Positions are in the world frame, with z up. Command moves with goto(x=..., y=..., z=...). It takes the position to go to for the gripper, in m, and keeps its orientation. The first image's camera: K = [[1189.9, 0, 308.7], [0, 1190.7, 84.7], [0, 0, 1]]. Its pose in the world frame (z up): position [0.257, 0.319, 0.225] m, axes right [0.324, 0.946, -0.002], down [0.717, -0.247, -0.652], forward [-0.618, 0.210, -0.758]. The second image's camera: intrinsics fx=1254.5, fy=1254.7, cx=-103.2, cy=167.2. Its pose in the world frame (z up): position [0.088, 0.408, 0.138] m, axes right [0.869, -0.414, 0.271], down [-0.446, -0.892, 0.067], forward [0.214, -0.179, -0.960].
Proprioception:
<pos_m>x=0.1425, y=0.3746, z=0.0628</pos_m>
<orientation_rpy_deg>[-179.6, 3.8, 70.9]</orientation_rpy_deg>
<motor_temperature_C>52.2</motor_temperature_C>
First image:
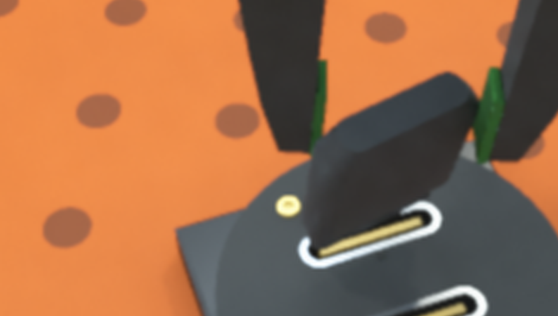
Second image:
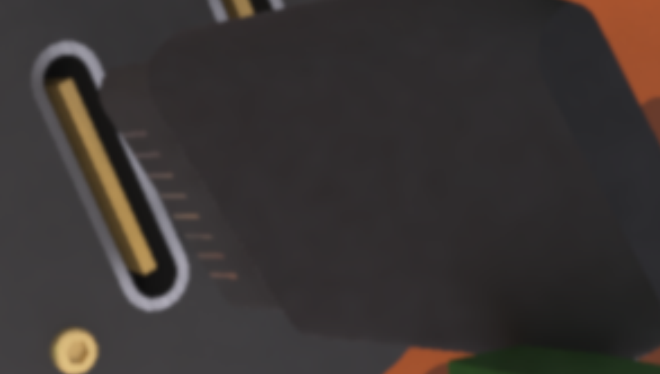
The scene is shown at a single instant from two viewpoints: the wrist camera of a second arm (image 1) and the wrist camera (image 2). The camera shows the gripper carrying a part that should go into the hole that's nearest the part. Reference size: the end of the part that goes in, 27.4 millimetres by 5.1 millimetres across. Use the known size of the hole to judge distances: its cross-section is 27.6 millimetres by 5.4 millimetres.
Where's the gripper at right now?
x=0.1425, y=0.3746, z=0.0628

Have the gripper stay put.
goto(x=0.1425, y=0.3746, z=0.0628)

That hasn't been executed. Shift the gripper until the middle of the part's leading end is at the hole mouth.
goto(x=0.1407, y=0.3758, z=0.0524)
